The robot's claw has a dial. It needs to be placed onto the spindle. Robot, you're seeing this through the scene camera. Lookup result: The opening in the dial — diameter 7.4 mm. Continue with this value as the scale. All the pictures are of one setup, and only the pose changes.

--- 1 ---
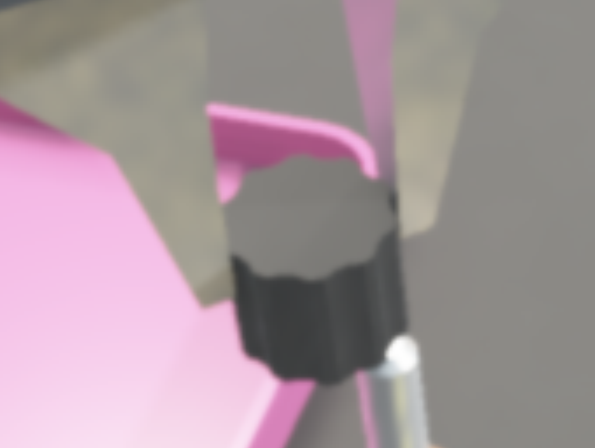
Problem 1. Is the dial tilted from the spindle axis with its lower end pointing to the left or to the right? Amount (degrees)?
0°
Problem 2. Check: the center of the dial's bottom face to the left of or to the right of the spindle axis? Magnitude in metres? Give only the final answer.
Left, 0.0064 m
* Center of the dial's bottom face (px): x=323, y=322
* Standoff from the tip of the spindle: 0.0068 m

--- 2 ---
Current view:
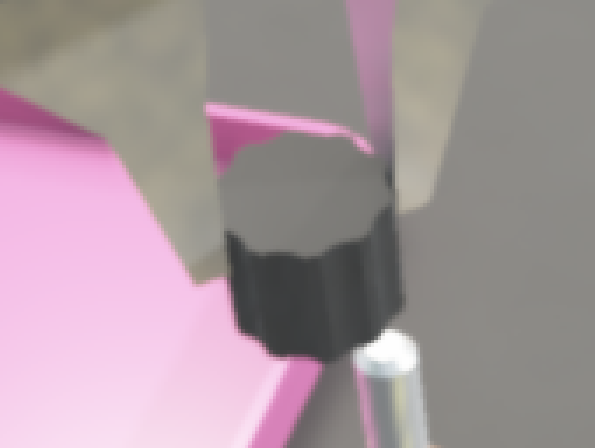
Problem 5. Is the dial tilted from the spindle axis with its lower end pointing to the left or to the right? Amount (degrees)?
0°
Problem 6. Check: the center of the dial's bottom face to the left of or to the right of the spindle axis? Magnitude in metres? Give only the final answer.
Left, 0.0065 m
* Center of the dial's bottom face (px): x=318, y=298
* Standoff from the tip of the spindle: 0.0109 m
